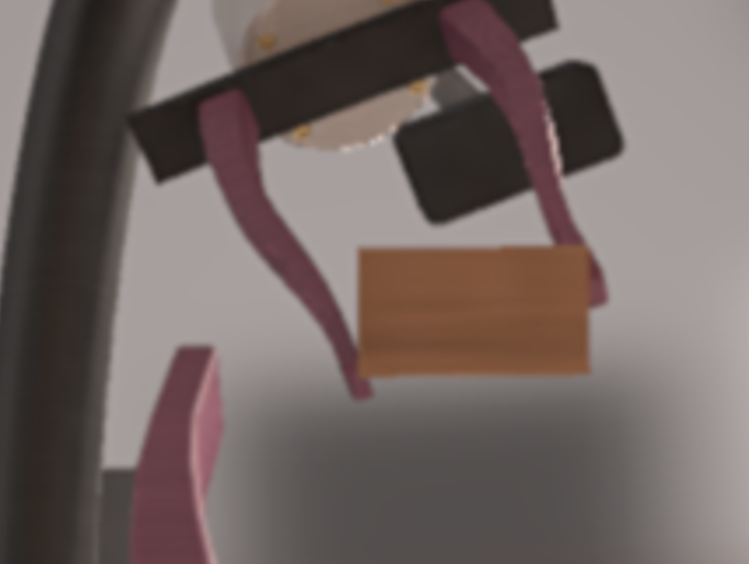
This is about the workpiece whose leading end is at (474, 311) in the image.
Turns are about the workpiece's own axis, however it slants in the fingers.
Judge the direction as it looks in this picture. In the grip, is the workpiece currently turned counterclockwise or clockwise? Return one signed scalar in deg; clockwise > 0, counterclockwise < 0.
+20.9
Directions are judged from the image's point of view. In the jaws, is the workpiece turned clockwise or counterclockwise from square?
Clockwise
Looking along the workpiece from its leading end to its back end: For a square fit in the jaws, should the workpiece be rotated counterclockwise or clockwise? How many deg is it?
20.9° counterclockwise
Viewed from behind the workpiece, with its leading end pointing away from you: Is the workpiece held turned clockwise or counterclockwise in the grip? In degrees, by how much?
20.9° counterclockwise
